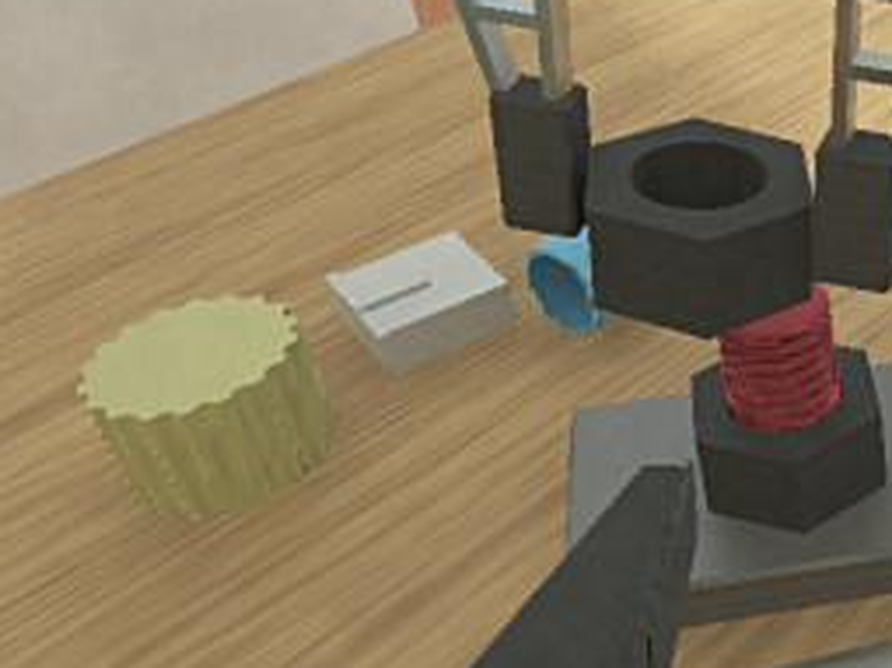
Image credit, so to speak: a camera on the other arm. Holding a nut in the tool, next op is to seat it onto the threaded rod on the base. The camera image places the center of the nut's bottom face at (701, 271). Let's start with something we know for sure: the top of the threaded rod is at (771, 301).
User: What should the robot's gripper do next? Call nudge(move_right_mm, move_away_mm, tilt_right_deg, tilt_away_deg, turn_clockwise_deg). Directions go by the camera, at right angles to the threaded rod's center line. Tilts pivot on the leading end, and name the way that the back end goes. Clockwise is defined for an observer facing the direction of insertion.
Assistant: nudge(8.2, 7.1, -7, 1, 0)
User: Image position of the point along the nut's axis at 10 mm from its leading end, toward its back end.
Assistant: (700, 200)
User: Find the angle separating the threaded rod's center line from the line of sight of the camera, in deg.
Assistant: 55.6 deg
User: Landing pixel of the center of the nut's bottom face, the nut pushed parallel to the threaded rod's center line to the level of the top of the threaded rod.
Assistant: (713, 342)
